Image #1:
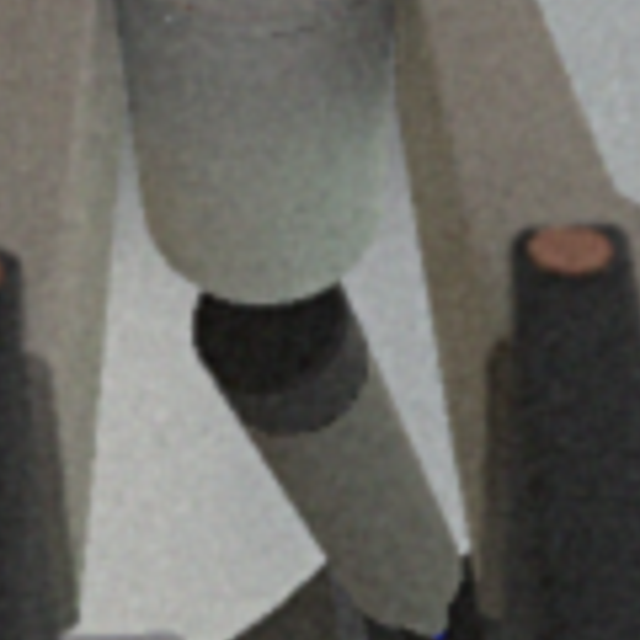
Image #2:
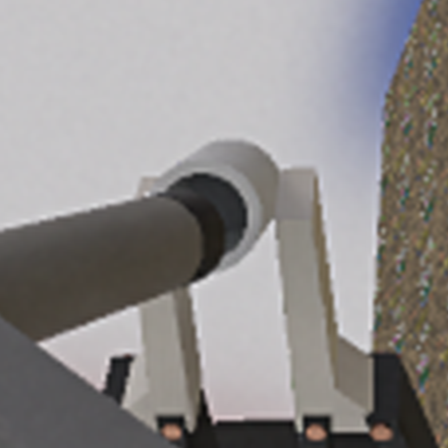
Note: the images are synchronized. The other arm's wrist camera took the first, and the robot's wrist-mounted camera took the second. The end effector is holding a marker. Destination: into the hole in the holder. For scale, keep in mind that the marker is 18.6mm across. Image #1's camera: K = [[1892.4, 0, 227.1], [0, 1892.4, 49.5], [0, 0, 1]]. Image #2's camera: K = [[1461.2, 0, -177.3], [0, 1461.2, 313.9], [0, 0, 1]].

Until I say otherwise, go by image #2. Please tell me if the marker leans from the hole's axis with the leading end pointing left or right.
Right
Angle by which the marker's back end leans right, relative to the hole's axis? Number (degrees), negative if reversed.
-11.7
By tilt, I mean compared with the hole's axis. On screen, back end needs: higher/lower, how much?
Lower, 1.6°
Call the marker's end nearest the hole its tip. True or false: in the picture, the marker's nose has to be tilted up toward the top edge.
True
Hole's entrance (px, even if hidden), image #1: (262, 196)
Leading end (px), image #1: (267, 315)
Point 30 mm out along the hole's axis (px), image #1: (268, 330)
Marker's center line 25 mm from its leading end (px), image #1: (310, 395)
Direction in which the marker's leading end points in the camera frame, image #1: [-0.23, -0.52, -0.82]
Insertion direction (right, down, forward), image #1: [-0.04, -0.58, -0.81]
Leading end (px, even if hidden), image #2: (181, 236)
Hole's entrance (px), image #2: (201, 217)
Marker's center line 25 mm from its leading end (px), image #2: (132, 252)
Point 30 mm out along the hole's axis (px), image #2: (178, 240)
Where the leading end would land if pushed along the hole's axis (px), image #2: (201, 217)
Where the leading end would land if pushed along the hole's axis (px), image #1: (262, 195)
